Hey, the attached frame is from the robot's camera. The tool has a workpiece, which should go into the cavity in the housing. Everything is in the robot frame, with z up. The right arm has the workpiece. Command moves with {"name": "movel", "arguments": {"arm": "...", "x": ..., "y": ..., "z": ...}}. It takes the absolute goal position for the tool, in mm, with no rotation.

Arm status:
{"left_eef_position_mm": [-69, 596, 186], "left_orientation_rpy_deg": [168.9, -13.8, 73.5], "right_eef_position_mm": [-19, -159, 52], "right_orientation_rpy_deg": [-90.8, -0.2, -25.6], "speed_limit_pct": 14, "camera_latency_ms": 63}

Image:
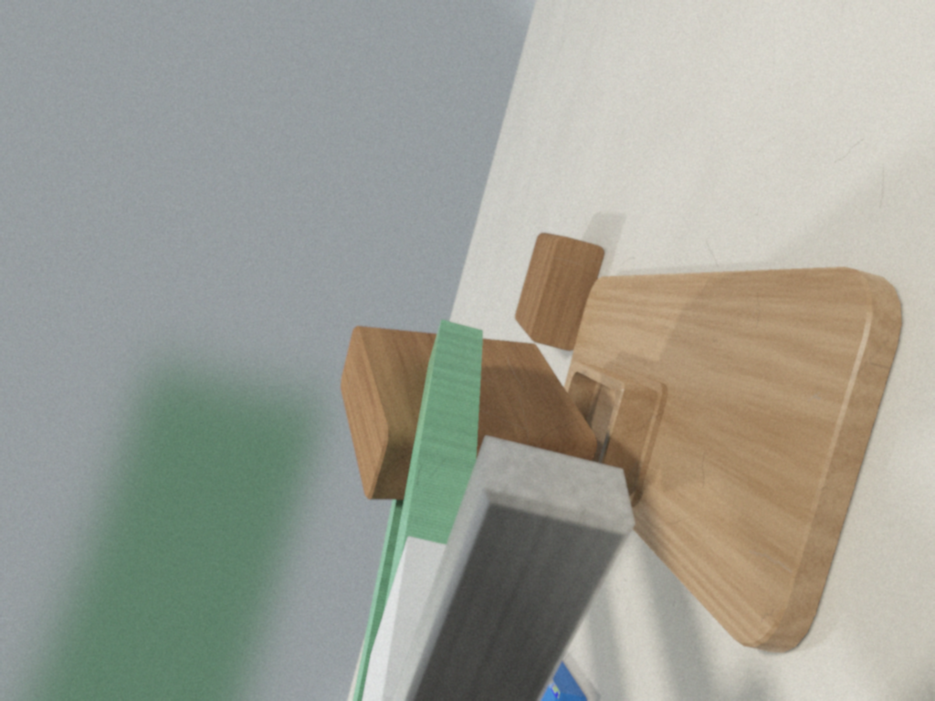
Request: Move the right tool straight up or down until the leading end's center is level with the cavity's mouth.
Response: {"name": "movel", "arguments": {"arm": "right", "x": -19, "y": -159, "z": 41}}
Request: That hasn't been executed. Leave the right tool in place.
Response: {"name": "movel", "arguments": {"arm": "right", "x": -19, "y": -159, "z": 52}}
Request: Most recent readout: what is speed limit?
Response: 14%
